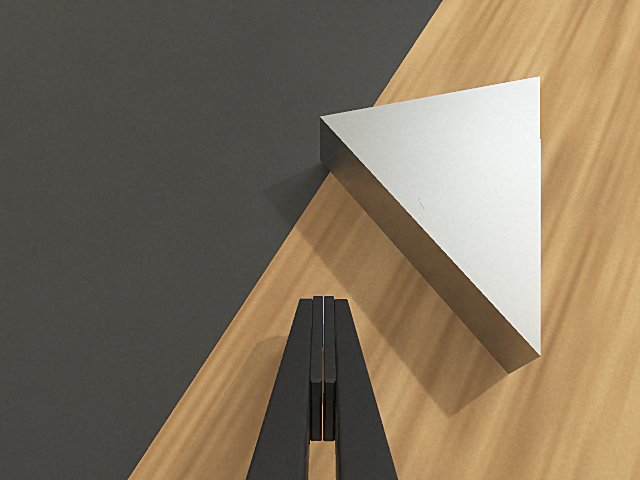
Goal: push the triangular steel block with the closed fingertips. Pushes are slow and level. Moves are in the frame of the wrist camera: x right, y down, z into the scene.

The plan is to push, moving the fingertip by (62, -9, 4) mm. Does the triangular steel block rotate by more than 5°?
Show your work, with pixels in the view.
The push goes from (323, 322) to (571, 284).
In the view, it goes mostly right.
The center of mass is at (453, 189). Projected to the push's height, it's at (450, 196).
The push's line passes below the center of mass.
Pushing right, below the center of mass, turns it counterclockwise.
Answer: Yes.
